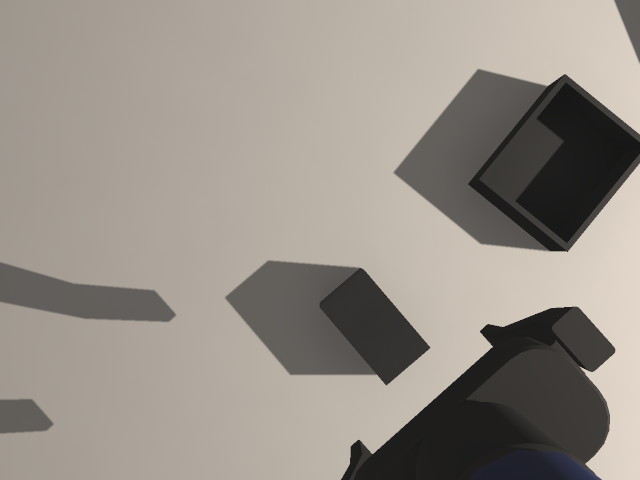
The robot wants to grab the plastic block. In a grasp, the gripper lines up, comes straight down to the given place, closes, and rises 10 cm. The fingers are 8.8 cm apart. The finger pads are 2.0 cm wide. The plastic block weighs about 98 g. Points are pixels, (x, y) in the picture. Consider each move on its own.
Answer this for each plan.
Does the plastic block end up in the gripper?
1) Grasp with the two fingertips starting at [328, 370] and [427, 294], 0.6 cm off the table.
Yes.
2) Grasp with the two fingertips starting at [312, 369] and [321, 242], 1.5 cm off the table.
No.
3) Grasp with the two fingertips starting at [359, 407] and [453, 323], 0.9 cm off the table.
Yes.
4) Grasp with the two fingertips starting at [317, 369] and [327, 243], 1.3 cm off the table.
No.
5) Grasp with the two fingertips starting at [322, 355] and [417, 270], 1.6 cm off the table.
Yes.
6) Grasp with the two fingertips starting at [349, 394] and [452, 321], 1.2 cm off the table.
Yes.
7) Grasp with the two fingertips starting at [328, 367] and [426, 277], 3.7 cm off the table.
Yes.
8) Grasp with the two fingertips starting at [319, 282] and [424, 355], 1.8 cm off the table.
Yes.
